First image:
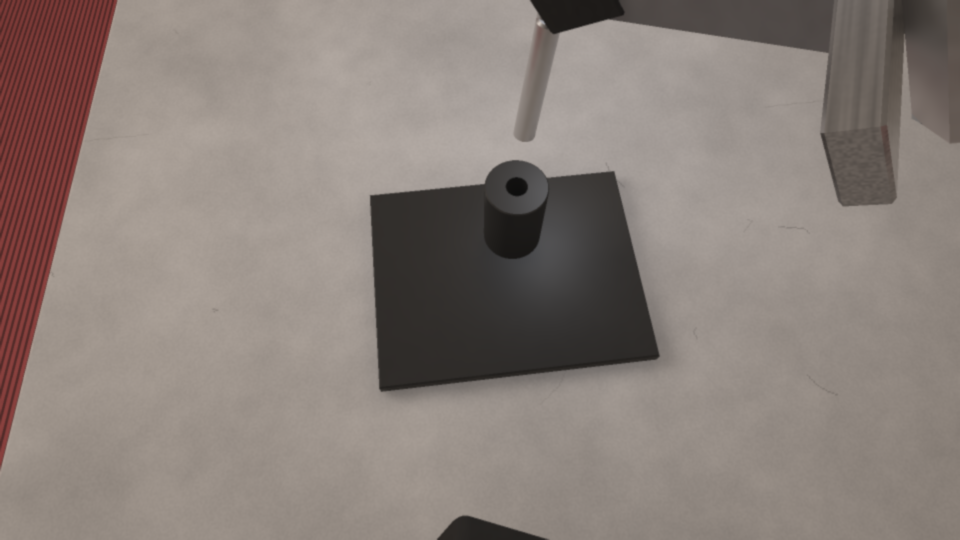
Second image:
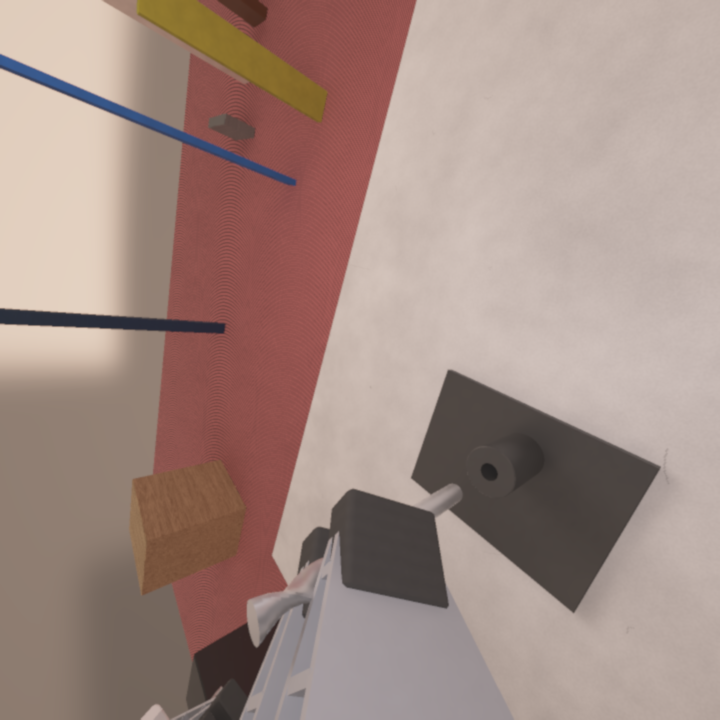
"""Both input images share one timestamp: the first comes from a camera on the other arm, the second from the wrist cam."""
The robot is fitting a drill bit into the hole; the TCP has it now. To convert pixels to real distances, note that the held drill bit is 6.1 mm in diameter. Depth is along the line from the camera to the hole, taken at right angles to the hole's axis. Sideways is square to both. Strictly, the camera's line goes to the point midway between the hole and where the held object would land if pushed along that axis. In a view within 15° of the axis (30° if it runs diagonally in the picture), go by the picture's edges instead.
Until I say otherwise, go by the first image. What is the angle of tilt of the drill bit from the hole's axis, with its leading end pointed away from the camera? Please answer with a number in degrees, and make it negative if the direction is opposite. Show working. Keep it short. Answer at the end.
Leading end at [523, 135]
30 mm back along its center line: [544, 42]
If it were straight, that would be at [532, 57]
The difference has a component of 17.3 px away from the camera
At about 3.26 px/mm, that's 17.3 / 3.26 = 5.3 mm
Its rear end leans asin(5.3 / 30) = 10° that way, so its leading end points toward the camera
Answer: -10

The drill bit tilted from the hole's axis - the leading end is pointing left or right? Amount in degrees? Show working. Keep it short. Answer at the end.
Leading end at [523, 135]
30 mm back along its center line: [544, 42]
If it were straight, that would be at [532, 57]
The difference has a component of 10.4 px right
At about 4.28 px/mm, that's 10.4 / 4.28 = 2.4 mm
Its rear end leans asin(2.4 / 30) = 5° that way, so its leading end points left
Answer: 5° left

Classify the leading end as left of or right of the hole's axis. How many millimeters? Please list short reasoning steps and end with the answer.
Leading end at [523, 135], hole at [516, 186]
Gap along the axis ≈ 26.9 mm
Pushed straight in, it lands at [518, 187]
Its miss has a component of 1.3 px right
Scale that way ≈ 3.15 px/mm
Offset = 1.3 / 3.15 = 0.4 mm
Answer: 0.4 mm right

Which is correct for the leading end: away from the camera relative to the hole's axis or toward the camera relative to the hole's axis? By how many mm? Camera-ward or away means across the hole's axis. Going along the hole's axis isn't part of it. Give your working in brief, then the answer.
The first image: leading end at [523, 135], hole at [516, 186]
The second image: leading end at [454, 492], hole at [489, 472]
Let g be the gap along the axis, d the offset away from the first image's camera, and s the offset to the right in the first image
s ≈ 0.4 mm
In the first image it looks 14.1 mm out along the axis: 0.53 g + 0.85 d = 14.1
In the second image it looks 13.8 mm out along the axis: 0.52 g - 0.82 d - 0.25 s = 13.8
Solving: g = 26.7 mm, d = 0.0 mm
Answer: 0.0 mm

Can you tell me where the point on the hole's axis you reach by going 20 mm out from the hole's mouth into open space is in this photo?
[520, 149]

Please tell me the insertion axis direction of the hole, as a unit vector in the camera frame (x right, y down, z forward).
[-0.01, 0.41, 0.91]

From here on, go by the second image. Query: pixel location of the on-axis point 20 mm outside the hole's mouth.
[463, 485]

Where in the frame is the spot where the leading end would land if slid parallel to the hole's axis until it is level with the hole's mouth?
[489, 473]
